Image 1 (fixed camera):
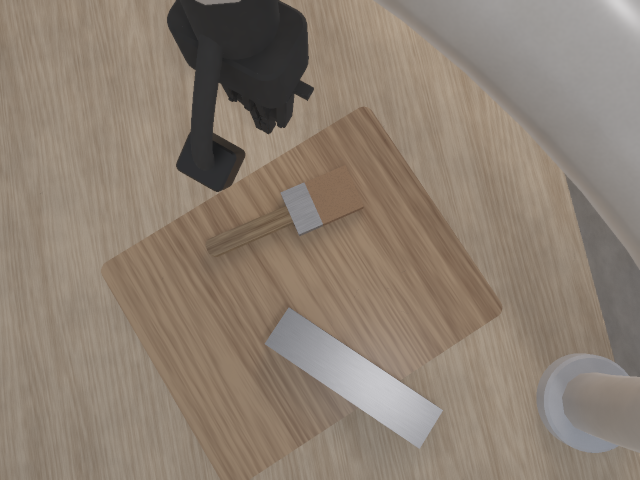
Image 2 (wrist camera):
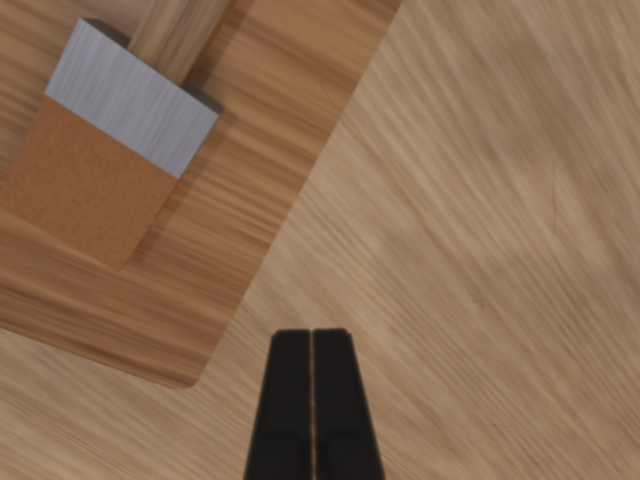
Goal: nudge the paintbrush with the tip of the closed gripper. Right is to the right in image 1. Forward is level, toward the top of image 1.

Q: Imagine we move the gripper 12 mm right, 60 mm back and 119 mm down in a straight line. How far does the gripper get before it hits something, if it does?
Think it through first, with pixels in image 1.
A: Path of the gripper's tip: (265, 125) to (287, 216)
Height above the table: 88 mm to -31 mm
After 85 mm, a finger hits the paintbrush at (280, 192).
Answer: About 85 mm
